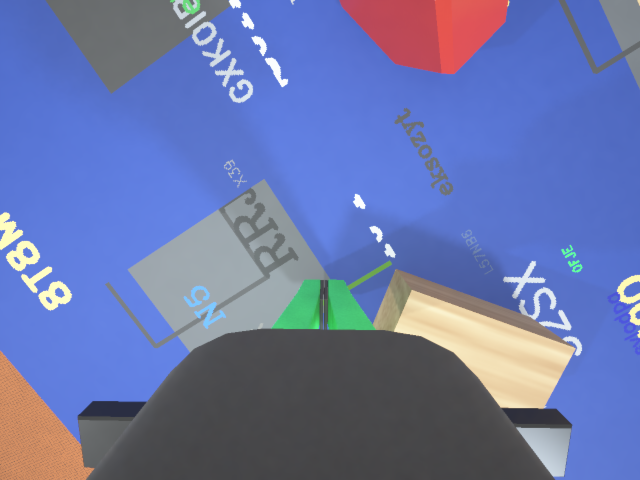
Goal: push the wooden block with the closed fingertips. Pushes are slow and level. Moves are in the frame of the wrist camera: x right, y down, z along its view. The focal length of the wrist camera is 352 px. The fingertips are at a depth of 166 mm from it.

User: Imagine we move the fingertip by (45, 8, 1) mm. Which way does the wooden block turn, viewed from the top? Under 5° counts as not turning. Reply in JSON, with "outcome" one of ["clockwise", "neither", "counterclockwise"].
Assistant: {"outcome": "clockwise"}

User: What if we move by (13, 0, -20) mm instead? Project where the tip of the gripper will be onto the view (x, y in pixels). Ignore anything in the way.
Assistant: (354, 301)

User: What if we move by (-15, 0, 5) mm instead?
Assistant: (293, 292)
